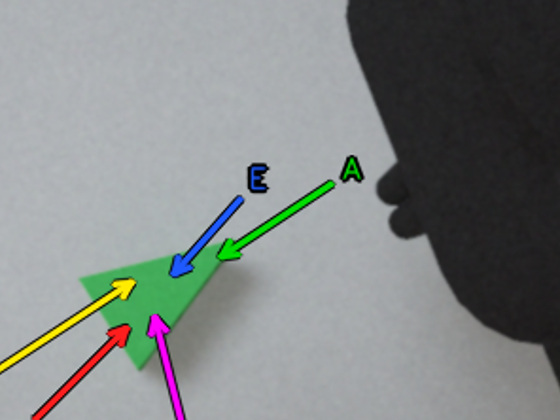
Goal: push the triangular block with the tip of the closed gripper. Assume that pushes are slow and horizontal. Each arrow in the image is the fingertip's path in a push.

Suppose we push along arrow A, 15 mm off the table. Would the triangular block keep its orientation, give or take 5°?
Yes
